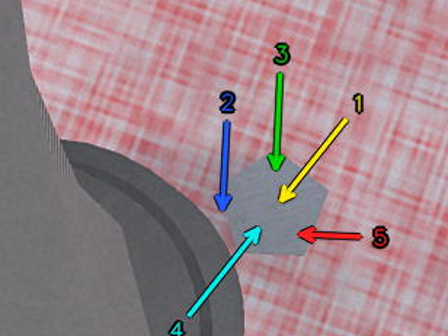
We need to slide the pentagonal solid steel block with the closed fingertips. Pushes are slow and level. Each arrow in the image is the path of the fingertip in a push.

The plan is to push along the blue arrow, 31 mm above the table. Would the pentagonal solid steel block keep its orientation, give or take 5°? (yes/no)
no
